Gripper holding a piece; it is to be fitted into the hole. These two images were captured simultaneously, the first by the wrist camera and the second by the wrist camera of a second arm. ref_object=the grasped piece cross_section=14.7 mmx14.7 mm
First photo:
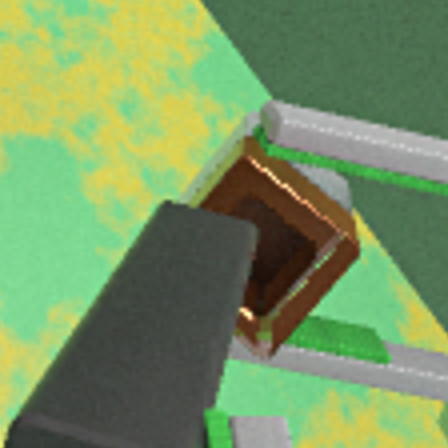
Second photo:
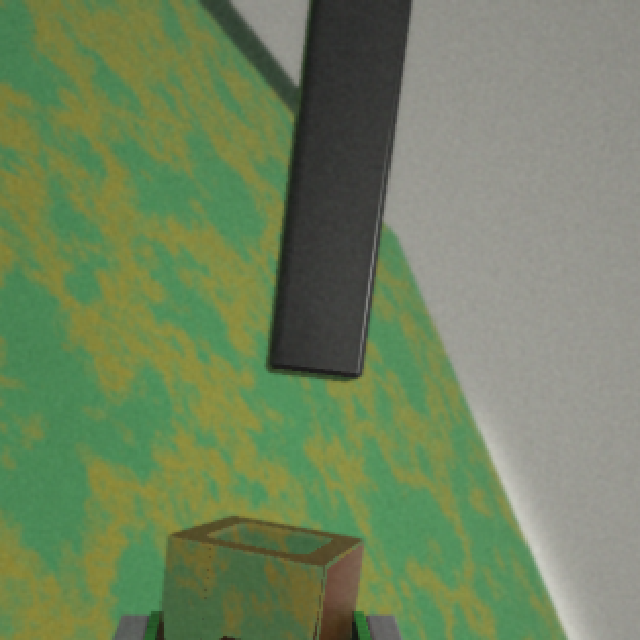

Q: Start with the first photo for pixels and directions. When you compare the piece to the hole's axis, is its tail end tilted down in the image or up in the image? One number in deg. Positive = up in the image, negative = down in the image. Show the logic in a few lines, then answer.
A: Leading end at (197, 259)
50 mm back along its center line: (151, 366)
If it were straight, that would be at (164, 375)
The difference has a component of 8.4 px up in the image
At about 9.16 px/mm, that's 8.4 / 9.16 = 0.9 mm
Its tail end leans asin(0.9 / 50) = 1° that way, so its leading end points down in the image
Answer: 1
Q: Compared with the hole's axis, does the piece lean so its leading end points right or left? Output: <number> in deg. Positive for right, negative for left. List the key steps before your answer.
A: Leading end at (197, 259)
50 mm back along its center line: (151, 366)
If it were straight, that would be at (164, 375)
The difference has a component of 13.4 px left
At about 9.54 px/mm, that's 13.4 / 9.54 = 1.4 mm
Its tail end leans asin(1.4 / 50) = 2° that way, so its leading end points right
Answer: 2
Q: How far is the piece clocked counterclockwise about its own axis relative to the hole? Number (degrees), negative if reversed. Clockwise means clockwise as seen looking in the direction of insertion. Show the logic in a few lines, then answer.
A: Across its leading end, its midline runs from (151, 247) to (243, 272)
Matched to the hole, that would run from (160, 229) to (234, 290)
So it's rolled about 24° counterclockwise
Answer: 24
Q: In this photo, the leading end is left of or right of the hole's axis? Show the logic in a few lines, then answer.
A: Leading end at (197, 259), hole at (254, 259)
Gap along the axis ≈ 25.6 mm
Pushed straight in, it lands at (208, 221)
Its miss has a component of 46.6 px left
Scale that way ≈ 6.35 px/mm
Offset = 46.6 / 6.35 = 7.3 mm
Answer: Left
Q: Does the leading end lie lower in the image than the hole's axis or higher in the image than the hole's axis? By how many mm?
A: Higher, 6.0 mm
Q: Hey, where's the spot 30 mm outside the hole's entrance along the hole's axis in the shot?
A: (248, 312)
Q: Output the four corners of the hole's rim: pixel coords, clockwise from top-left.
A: (247, 193), (322, 253), (261, 323), (187, 264)
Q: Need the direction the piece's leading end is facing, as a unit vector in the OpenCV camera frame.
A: [0.19, -0.15, 0.97]
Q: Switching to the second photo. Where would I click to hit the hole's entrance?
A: (271, 537)
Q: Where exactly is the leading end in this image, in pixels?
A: (310, 375)
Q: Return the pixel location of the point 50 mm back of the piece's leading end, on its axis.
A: (351, 51)
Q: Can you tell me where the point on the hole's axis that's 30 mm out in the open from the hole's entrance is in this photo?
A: (293, 341)
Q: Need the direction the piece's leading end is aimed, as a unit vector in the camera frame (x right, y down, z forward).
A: [-0.12, 0.99, 0.11]
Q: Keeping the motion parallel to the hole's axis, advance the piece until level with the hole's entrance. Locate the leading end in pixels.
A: (292, 528)
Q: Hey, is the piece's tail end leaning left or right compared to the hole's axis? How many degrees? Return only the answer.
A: 0 deg
